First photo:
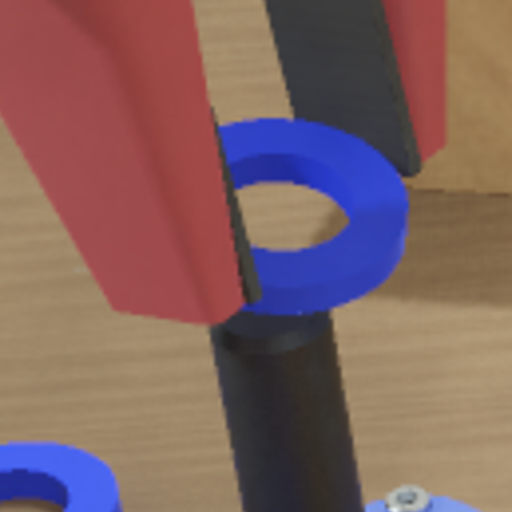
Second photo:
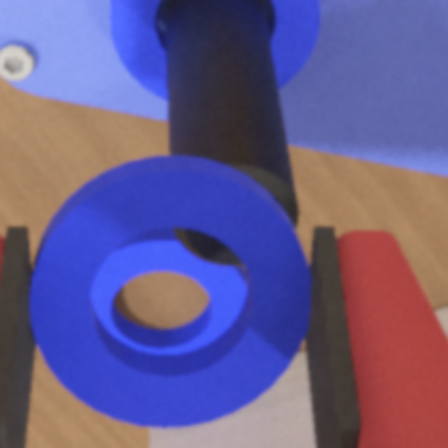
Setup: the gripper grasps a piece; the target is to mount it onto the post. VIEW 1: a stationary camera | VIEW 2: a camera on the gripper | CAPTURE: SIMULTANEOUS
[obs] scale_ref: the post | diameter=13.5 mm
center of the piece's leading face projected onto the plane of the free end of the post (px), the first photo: (286, 273)
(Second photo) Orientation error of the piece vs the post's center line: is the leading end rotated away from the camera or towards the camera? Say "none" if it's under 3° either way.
away
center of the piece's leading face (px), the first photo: (279, 230)
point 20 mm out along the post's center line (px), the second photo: (250, 361)
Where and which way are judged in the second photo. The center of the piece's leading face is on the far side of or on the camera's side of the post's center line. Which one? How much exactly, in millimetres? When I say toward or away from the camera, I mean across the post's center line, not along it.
far side, 2.3 mm
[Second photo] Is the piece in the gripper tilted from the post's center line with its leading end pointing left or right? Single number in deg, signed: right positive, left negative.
-4
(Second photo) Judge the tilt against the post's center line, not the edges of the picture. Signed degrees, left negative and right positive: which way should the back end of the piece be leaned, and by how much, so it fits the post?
-4°
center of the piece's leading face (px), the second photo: (169, 283)
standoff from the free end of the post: 5.8 mm
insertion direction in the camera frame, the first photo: [0.05, 0.83, 0.56]
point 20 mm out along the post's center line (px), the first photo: (240, 157)
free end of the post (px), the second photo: (236, 225)
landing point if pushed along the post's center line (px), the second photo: (167, 247)
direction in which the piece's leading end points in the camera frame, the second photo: [-0.07, -0.28, 0.96]
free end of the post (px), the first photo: (268, 311)
